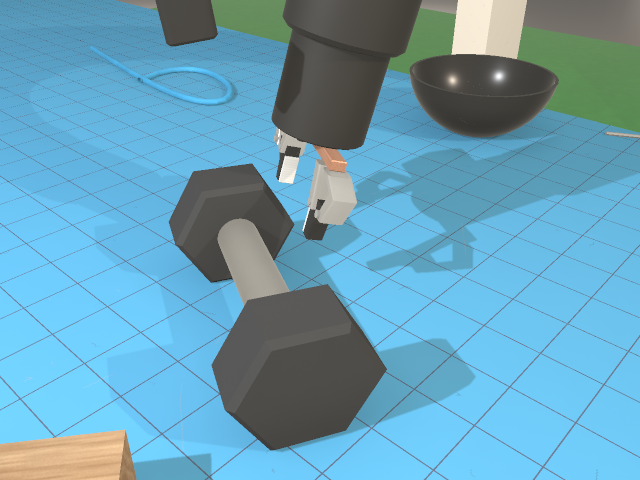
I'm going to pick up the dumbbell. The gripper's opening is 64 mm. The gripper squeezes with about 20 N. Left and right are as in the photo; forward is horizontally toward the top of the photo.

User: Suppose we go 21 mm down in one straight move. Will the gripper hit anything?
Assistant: No
